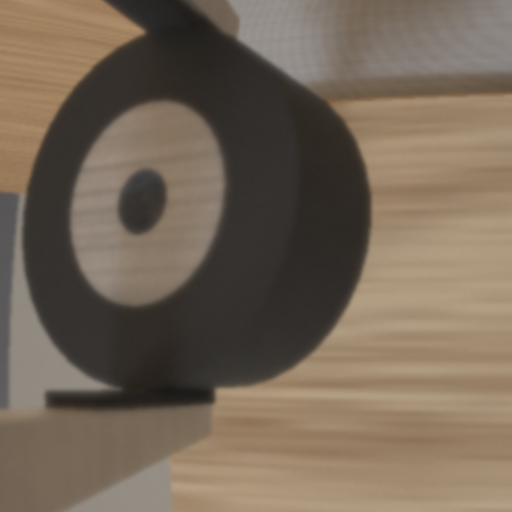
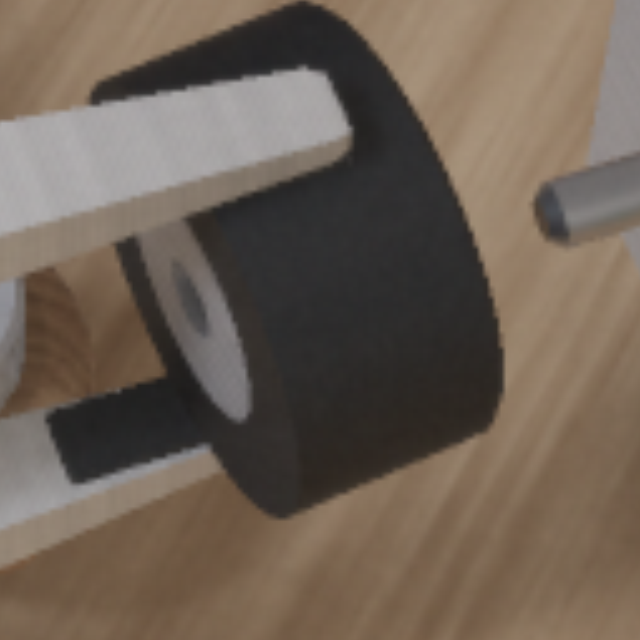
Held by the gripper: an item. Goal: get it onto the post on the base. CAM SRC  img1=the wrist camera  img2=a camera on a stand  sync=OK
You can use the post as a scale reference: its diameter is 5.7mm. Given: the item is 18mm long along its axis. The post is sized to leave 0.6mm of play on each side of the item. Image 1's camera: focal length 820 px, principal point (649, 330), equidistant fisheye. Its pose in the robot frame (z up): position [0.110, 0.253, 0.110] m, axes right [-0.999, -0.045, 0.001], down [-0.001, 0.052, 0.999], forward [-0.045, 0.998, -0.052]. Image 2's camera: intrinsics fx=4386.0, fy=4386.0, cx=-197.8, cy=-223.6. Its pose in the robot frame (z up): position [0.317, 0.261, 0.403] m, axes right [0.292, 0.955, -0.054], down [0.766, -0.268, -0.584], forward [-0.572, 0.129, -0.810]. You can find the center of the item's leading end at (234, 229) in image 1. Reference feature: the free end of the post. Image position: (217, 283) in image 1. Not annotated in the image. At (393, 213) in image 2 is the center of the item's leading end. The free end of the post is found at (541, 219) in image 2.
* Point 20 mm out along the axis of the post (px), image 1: (136, 264)
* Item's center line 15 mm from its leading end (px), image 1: (160, 207)
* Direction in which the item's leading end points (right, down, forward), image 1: [0.07, 0.05, 1.00]
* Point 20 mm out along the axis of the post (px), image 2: (304, 293)
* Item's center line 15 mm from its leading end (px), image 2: (227, 283)
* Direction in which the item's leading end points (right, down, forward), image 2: [0.91, -0.35, 0.20]
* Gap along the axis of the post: 9.3 mm
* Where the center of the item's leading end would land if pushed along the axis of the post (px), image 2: (500, 180)
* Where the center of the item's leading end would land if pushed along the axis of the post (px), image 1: (266, 241)
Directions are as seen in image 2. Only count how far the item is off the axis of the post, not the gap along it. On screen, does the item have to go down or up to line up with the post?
Down
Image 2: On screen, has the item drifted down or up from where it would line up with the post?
Up
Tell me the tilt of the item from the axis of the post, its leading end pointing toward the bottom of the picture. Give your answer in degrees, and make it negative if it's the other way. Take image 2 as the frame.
-5
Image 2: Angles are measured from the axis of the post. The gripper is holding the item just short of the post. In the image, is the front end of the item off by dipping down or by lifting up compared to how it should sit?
up
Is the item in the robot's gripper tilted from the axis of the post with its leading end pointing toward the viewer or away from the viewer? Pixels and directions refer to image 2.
Away
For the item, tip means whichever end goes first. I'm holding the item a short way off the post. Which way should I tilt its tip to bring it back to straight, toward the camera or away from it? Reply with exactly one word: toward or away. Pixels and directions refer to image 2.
toward
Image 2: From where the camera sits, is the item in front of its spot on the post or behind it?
behind
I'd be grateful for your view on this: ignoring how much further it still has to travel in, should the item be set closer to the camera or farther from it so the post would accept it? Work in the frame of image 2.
closer
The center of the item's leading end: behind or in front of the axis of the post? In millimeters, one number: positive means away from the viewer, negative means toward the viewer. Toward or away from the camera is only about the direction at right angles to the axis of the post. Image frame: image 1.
-5.4
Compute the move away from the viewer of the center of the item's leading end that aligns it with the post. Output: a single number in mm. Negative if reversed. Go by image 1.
5.4
